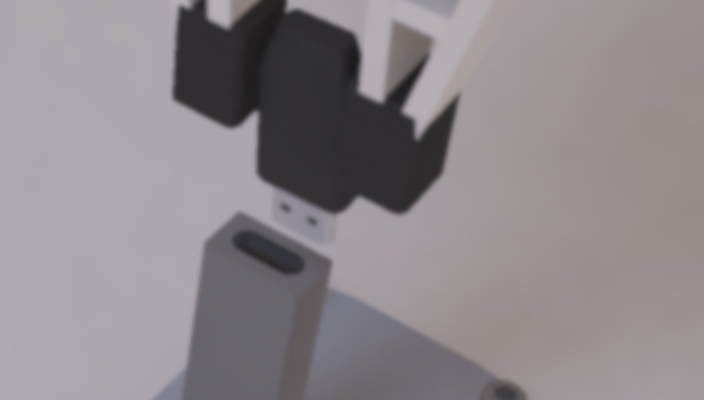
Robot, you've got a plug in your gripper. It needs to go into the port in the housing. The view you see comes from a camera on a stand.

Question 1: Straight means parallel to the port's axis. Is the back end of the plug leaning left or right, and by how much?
Left, 4.7°
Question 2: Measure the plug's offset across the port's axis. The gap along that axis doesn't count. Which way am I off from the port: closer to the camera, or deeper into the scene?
Closer to the camera.
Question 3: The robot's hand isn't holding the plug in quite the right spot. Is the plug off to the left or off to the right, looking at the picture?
It's off to the right.
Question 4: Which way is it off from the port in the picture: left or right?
Right
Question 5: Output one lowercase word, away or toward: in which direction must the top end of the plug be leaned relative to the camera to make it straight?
away
